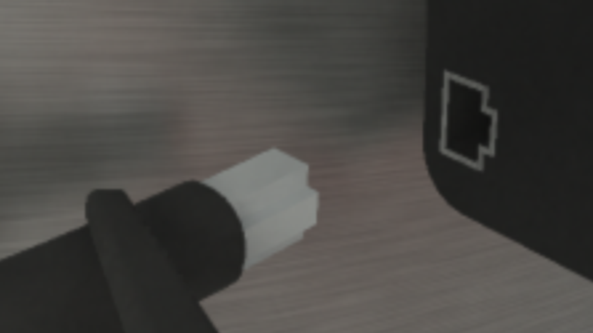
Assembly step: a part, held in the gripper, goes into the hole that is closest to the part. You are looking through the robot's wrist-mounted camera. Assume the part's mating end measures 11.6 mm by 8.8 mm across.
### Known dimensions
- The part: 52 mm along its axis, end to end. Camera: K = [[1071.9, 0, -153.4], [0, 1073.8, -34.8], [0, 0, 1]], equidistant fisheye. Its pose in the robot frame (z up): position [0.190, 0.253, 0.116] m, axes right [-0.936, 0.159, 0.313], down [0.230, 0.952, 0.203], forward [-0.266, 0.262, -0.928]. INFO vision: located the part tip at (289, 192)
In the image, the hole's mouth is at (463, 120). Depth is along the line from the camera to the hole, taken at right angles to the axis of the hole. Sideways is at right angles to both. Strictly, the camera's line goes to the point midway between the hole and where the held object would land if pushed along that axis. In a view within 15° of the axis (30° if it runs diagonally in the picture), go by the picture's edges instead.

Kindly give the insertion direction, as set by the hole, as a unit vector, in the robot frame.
[-1.00, 0.00, 0.00]

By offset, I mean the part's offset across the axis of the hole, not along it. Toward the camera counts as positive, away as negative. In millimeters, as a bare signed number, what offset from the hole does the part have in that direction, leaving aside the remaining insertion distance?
1.6

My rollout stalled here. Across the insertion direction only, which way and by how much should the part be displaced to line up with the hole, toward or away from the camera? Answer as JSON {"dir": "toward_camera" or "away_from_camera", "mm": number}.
{"dir": "away_from_camera", "mm": 1.6}

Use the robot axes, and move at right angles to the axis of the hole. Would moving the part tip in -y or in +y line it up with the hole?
+y

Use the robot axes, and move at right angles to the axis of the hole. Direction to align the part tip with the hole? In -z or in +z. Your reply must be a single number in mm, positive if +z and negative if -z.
-0.5

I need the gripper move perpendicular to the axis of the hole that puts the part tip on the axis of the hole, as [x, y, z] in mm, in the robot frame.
[0.0, 2.0, -0.5]

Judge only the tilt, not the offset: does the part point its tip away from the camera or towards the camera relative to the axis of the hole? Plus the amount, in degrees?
away, 5°

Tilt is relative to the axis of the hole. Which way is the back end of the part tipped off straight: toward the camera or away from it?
The back end is tipped toward the camera.
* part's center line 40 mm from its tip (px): (53, 305)
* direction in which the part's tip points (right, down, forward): [0.90, -0.23, 0.37]
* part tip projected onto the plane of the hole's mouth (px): (466, 110)
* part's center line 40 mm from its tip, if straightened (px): (36, 295)
